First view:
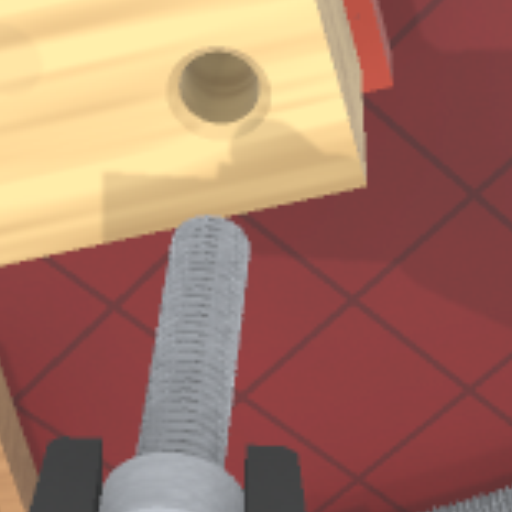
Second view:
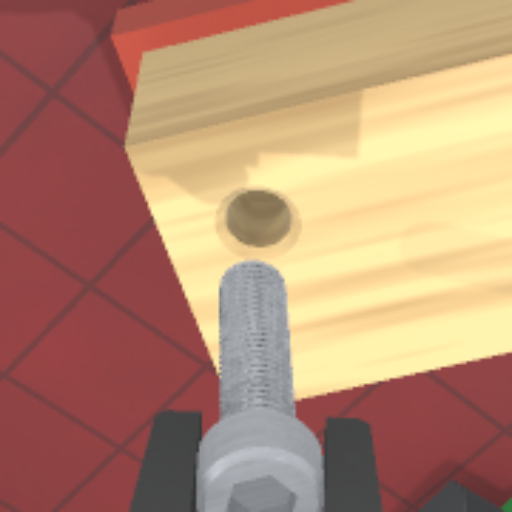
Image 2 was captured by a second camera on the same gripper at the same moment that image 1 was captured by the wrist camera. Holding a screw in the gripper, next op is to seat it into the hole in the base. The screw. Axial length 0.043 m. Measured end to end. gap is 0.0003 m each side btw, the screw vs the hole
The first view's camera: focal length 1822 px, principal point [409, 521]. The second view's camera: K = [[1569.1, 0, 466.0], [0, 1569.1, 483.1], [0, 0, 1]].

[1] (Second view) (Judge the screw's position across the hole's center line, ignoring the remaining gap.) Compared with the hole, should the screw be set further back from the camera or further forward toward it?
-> Further back

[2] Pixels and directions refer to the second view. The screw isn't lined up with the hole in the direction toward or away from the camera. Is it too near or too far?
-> Too near

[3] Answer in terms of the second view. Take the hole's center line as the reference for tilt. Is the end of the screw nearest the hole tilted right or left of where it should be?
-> left

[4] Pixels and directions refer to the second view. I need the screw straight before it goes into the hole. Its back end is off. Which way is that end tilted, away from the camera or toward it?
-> Toward the camera.

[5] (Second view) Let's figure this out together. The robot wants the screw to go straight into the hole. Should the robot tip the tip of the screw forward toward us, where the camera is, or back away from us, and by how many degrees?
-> Forward toward us, 4.8 degrees.
